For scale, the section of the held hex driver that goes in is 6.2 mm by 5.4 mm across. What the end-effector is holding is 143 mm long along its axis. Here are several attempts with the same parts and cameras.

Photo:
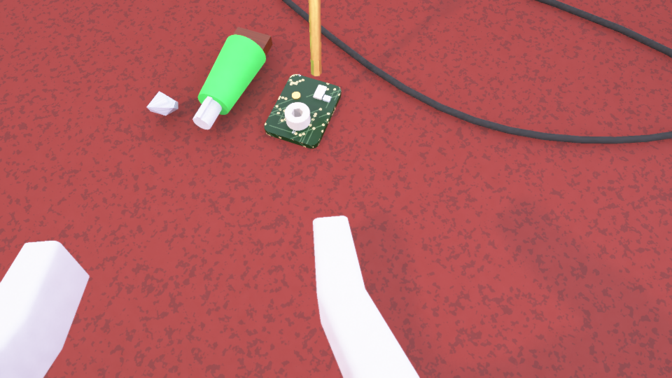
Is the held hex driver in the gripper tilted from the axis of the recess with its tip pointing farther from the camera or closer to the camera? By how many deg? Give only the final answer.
closer, 20 deg

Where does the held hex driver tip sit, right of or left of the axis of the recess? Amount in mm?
right, 14 mm

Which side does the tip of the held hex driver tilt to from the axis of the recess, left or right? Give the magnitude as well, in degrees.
left, 3 deg

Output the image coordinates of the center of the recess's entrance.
[297, 112]

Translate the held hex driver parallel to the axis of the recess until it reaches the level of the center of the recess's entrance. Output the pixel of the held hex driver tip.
[317, 88]

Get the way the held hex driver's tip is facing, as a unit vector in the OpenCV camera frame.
[-0.01, 0.72, 0.70]

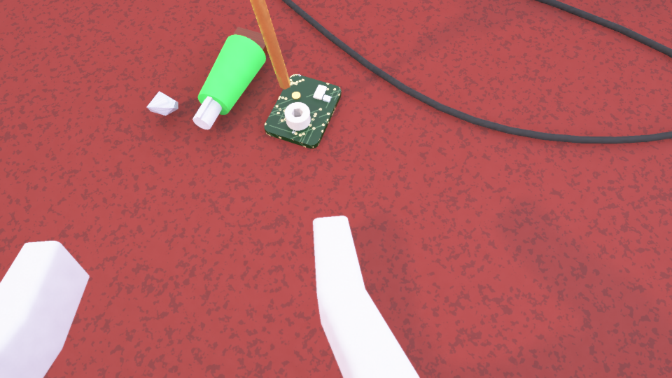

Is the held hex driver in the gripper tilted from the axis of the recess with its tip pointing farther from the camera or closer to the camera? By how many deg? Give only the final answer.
closer, 3 deg

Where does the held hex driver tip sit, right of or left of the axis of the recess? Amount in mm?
left, 4 mm

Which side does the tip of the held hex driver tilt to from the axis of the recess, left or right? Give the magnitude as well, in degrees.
right, 6 deg

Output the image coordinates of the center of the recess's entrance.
[297, 112]

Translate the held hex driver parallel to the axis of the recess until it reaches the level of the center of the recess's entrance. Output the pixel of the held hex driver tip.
[289, 110]

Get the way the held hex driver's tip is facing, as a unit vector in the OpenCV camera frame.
[0.12, 0.46, 0.88]

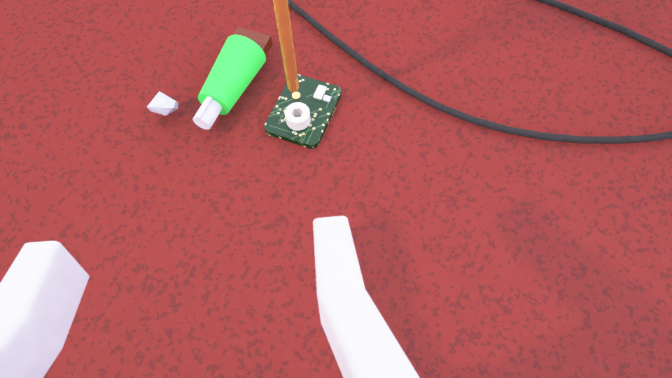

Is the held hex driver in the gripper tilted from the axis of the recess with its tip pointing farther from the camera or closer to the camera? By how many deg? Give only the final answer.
0 deg

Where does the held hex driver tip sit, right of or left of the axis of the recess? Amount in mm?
0 mm

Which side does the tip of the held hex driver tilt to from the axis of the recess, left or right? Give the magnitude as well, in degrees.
0 deg

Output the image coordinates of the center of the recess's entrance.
[297, 112]

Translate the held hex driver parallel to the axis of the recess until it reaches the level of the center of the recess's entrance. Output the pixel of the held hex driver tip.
[297, 112]

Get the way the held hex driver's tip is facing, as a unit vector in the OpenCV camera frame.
[0.01, 0.43, 0.90]

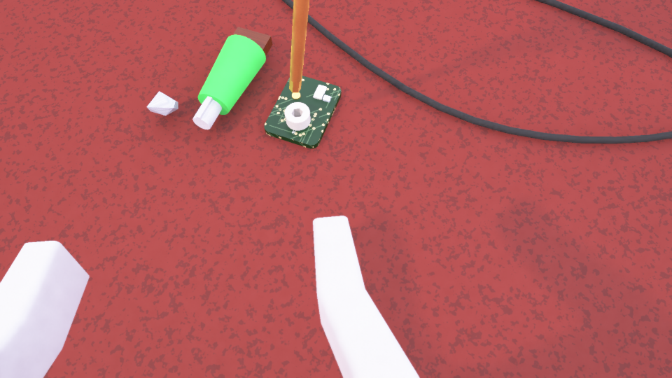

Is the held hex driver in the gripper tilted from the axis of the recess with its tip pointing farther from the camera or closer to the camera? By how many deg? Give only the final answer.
farther, 6 deg

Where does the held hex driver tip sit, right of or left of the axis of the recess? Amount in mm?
right, 1 mm

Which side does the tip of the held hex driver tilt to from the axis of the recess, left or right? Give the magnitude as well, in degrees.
left, 7 deg

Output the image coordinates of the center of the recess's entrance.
[297, 112]

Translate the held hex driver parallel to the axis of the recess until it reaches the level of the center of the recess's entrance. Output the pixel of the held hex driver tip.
[299, 119]

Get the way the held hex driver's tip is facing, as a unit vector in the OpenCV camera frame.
[-0.13, 0.36, 0.93]

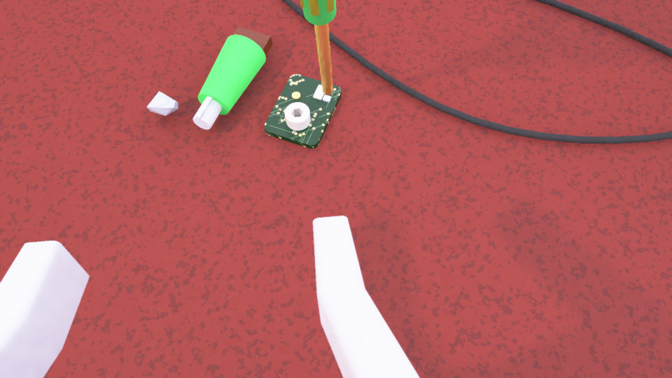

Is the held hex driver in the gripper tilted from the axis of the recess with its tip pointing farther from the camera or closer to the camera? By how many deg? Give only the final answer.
farther, 11 deg

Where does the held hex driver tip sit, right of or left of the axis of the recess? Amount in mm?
right, 19 mm

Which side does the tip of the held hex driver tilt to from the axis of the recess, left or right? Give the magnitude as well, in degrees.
right, 2 deg

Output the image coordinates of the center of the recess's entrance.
[297, 112]

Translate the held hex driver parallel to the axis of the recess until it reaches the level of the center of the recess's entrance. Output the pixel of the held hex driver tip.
[328, 99]

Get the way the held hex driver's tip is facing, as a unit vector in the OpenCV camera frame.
[0.03, 0.24, 0.97]

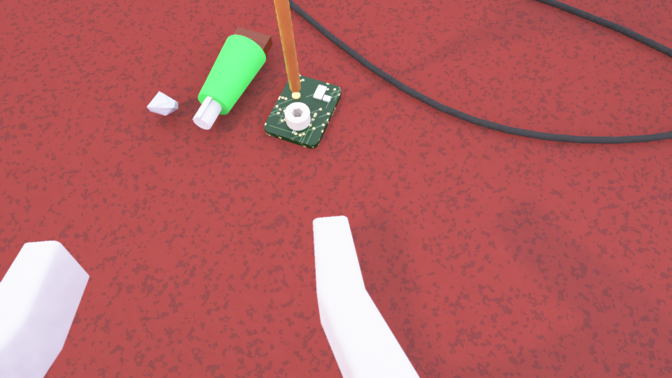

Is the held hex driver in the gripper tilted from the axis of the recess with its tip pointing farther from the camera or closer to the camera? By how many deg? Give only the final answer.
farther, 1 deg

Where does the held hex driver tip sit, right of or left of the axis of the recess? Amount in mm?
right, 1 mm

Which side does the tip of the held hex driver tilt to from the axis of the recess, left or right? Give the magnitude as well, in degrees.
right, 1 deg

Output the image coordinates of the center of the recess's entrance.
[297, 112]

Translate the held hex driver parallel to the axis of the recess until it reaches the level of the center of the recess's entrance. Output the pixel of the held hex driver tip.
[299, 113]

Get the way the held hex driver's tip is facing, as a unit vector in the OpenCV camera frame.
[0.02, 0.42, 0.91]

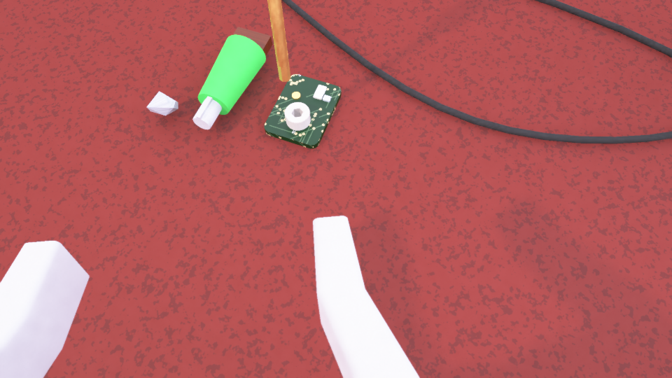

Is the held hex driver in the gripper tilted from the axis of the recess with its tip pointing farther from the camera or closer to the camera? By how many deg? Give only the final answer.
closer, 12 deg

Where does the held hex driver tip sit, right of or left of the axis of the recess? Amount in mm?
left, 4 mm

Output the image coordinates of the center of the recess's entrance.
[297, 112]

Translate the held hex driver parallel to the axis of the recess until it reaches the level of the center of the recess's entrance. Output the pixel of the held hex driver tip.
[290, 109]

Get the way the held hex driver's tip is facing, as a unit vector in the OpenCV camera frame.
[0.02, 0.61, 0.79]
